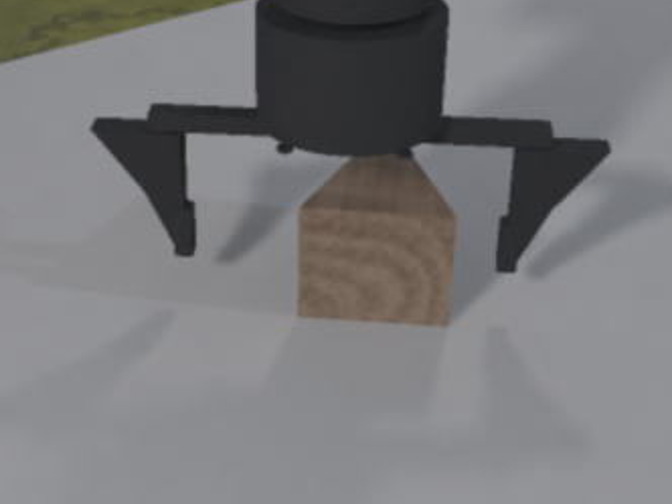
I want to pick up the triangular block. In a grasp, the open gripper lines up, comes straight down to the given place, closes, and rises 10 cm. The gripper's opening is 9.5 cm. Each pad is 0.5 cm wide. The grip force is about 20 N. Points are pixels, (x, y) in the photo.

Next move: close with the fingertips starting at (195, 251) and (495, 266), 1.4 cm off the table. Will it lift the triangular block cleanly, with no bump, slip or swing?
Yes
